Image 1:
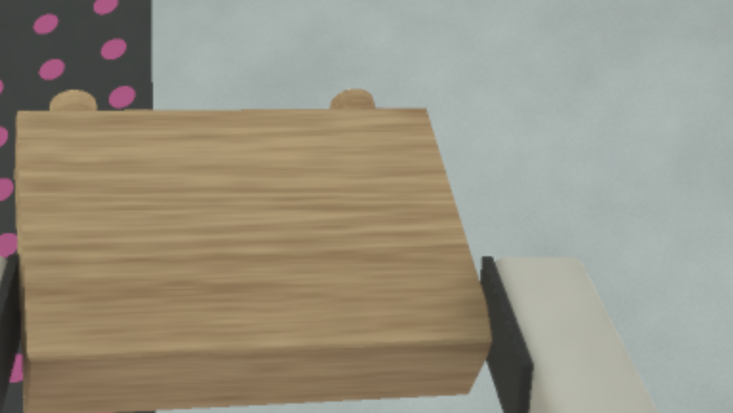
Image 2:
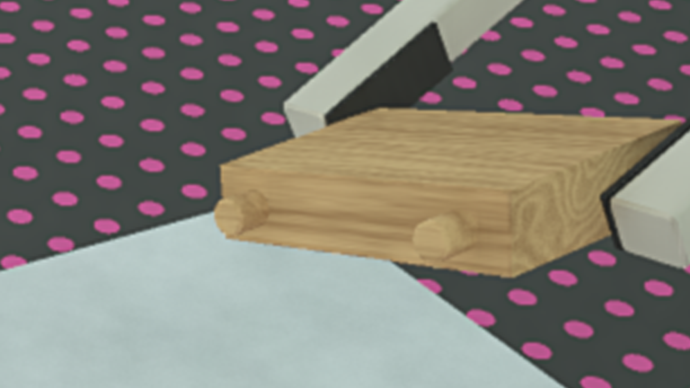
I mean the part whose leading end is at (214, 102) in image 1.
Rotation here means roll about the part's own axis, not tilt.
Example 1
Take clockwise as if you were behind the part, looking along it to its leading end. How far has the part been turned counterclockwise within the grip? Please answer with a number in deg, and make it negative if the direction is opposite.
-8
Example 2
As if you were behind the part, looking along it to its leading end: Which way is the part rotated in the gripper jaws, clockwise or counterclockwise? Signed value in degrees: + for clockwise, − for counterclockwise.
+8
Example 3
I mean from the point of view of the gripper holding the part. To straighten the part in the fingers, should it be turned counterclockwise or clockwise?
counterclockwise
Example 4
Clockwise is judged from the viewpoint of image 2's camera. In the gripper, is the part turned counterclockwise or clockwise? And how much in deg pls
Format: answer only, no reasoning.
8° counterclockwise
